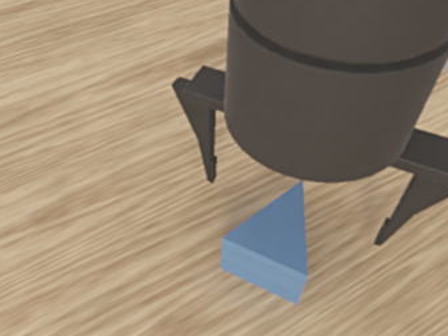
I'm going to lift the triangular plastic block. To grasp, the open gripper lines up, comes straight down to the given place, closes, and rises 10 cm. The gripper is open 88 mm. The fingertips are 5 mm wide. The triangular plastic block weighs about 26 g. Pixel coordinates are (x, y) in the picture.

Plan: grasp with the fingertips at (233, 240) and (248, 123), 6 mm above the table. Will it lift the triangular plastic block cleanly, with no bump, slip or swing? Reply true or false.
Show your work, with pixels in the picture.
Way in: a finger hits the triangular plastic block at (241, 223).
Answer: false
